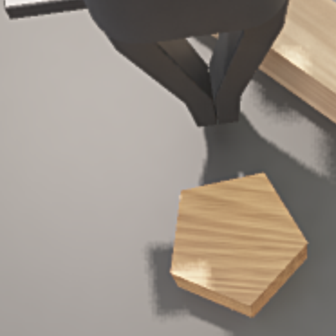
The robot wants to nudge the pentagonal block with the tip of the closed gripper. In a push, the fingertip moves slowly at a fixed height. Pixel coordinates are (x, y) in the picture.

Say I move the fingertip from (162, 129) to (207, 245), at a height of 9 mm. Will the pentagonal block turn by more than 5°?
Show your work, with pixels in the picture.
In the picture, it goes mostly down.
The center of mass is at (236, 244).
The push's line passes left of the center of mass.
Pushing down, left of the center of mass, turns it counterclockwise.
Answer: Yes.
